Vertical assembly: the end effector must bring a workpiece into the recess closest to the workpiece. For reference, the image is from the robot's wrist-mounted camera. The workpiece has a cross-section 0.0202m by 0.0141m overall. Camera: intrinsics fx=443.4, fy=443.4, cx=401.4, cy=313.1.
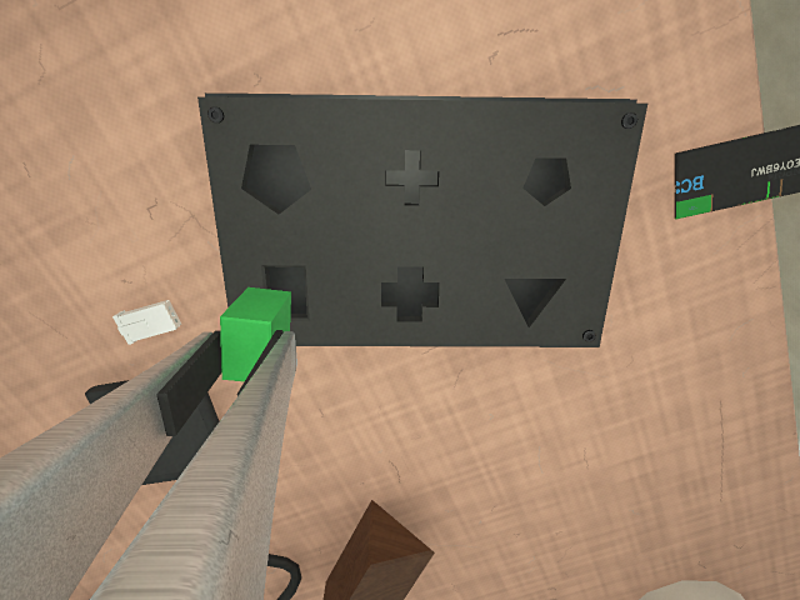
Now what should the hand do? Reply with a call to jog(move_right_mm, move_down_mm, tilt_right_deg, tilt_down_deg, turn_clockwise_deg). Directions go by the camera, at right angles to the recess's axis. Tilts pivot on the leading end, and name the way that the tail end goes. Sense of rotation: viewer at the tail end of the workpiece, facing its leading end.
jog(0.1, 0.0, 0, 0, -6)
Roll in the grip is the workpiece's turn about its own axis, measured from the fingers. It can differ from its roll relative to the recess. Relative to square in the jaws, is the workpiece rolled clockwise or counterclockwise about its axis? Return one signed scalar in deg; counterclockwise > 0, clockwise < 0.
-7
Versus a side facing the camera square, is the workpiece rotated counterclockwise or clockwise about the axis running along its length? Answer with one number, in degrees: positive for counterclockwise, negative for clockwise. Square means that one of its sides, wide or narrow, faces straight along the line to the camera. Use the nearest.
30
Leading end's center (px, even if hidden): (269, 316)
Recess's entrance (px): (285, 294)
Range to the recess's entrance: 17.9 cm
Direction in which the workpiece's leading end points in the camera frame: [-0.01, -0.37, 0.93]
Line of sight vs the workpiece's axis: 27°
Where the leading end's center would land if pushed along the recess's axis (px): (285, 293)
